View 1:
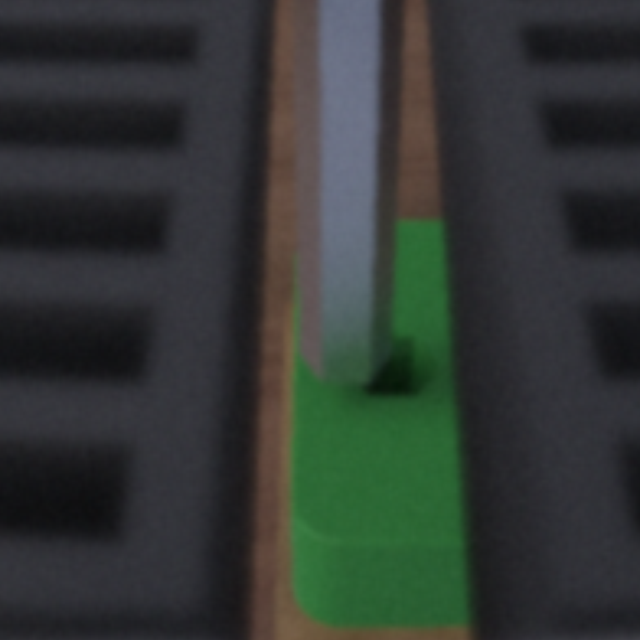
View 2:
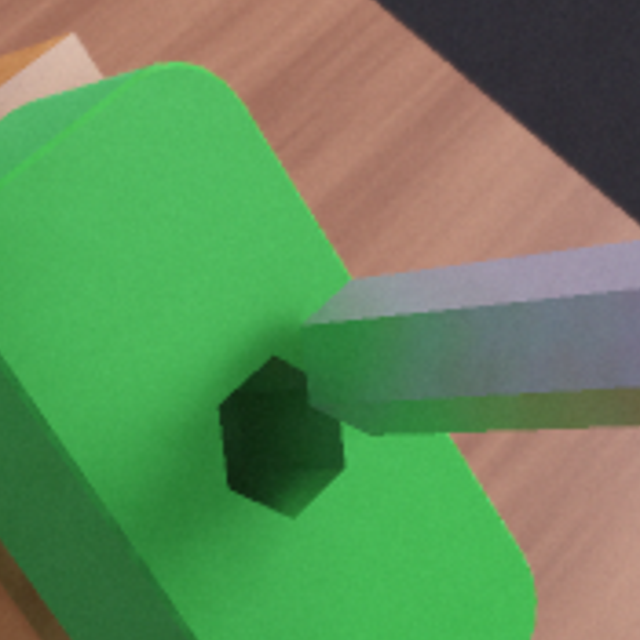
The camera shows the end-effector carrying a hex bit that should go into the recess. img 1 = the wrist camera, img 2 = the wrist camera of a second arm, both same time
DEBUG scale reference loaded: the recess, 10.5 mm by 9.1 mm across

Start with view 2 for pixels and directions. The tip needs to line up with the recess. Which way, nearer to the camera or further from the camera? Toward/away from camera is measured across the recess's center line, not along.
Nearer
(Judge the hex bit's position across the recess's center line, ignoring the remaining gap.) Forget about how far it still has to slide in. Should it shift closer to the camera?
Yes
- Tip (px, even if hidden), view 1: [345, 356]
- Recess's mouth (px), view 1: [392, 365]
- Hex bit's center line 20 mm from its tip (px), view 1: [347, 222]
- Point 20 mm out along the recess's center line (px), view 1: [398, 234]
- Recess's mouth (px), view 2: [283, 437]
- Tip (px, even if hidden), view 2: [355, 358]
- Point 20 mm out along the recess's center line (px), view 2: [486, 433]
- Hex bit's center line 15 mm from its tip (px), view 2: [510, 344]
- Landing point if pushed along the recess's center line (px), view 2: [318, 360]
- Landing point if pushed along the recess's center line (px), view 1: [345, 380]
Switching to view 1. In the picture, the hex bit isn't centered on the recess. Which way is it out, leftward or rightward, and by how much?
Leftward, 5.1 mm
